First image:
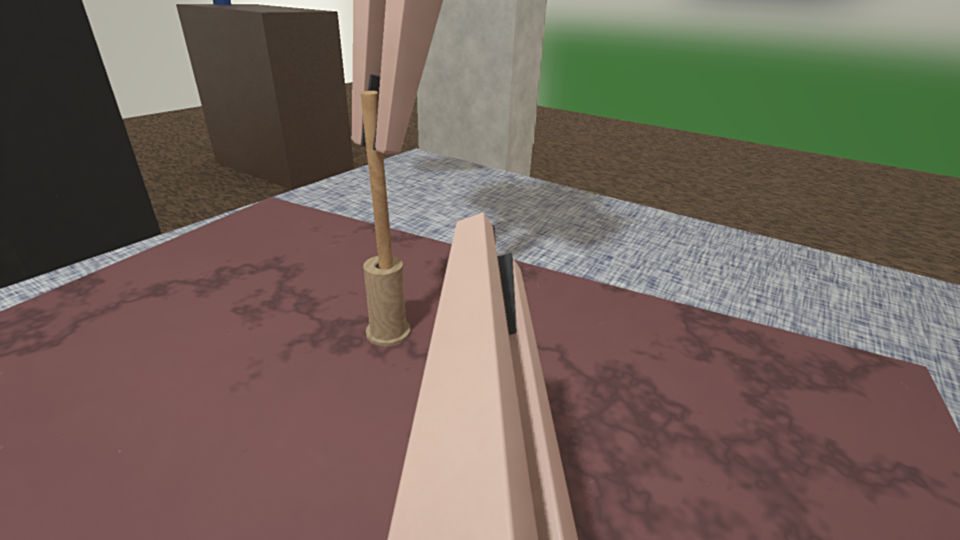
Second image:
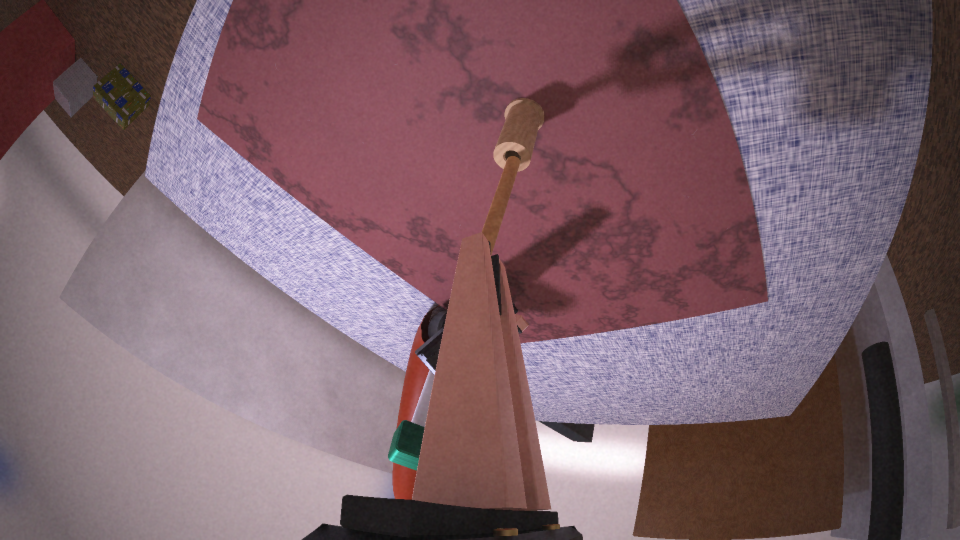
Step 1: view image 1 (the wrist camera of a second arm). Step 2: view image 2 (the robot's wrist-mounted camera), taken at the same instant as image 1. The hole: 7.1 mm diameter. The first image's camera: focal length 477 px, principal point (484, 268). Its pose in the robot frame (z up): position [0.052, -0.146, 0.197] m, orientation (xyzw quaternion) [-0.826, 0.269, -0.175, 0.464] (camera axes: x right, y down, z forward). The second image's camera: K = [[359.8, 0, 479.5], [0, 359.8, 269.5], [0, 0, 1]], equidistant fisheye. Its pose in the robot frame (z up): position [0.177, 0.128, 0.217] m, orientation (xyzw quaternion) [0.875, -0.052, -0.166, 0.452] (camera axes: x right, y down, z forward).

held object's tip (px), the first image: (386, 265)
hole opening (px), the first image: (383, 264)
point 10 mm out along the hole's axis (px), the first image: (381, 245)
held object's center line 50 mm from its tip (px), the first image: (375, 159)
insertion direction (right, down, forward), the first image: [-0.04, 0.86, 0.51]
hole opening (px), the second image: (511, 157)
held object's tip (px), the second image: (513, 161)
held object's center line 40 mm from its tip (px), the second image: (493, 223)
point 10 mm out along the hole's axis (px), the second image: (507, 170)
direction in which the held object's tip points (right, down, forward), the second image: [0.26, -0.81, 0.53]
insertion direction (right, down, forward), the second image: [0.24, -0.81, 0.54]
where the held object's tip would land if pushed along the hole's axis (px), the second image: (513, 161)
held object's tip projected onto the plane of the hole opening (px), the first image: (386, 266)
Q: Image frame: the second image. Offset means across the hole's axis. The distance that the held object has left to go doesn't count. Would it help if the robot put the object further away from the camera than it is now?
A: No
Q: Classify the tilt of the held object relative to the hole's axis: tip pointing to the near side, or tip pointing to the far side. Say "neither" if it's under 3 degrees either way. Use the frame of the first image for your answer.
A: neither
